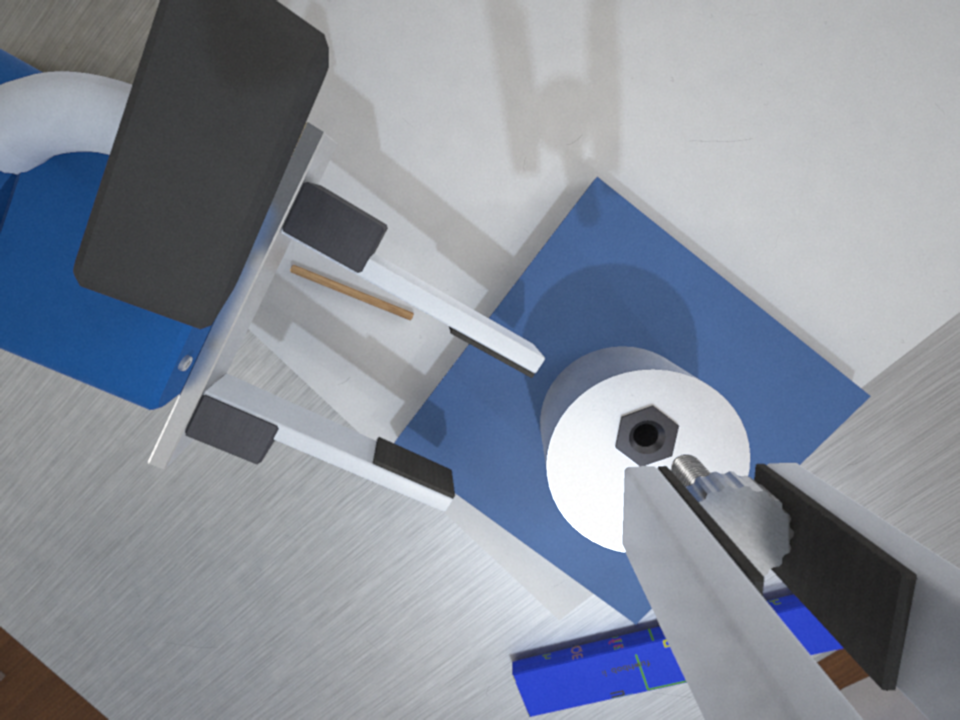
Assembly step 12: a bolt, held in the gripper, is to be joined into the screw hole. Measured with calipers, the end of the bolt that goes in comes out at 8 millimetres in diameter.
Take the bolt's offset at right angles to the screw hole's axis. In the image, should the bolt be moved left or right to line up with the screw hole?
Right
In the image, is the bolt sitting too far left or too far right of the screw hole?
Left
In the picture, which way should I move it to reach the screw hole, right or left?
right
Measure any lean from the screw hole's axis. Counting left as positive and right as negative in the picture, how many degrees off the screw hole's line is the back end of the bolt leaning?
4°
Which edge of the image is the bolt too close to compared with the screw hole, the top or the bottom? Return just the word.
top
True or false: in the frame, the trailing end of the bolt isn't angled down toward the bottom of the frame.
True
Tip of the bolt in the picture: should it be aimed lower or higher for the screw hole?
higher
